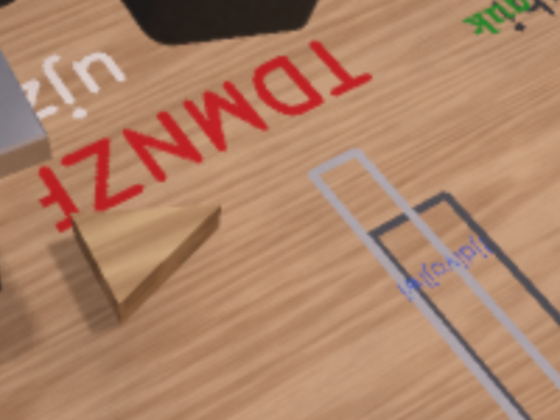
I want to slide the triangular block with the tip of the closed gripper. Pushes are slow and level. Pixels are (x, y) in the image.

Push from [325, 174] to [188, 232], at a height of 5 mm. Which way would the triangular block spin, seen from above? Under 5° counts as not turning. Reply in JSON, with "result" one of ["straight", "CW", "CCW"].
{"result": "straight"}
